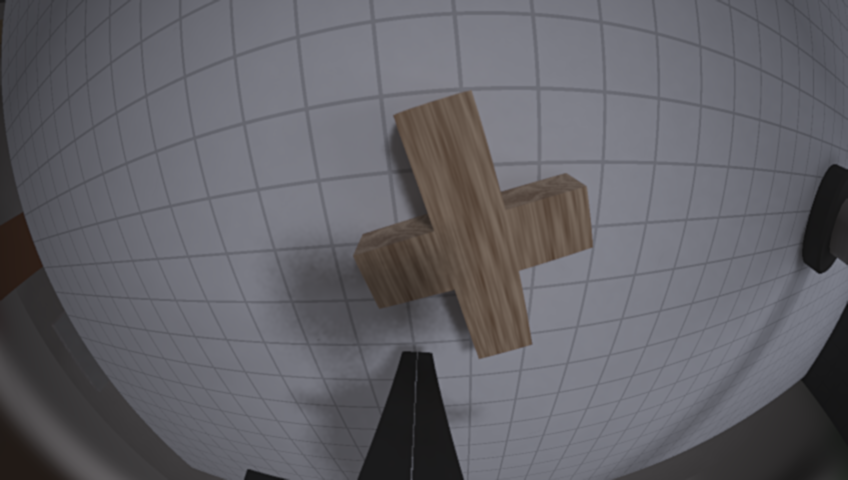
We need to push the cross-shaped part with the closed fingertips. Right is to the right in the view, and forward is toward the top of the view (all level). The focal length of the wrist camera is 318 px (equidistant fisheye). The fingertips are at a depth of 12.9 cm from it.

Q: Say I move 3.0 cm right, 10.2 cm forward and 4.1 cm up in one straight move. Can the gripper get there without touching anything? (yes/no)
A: yes
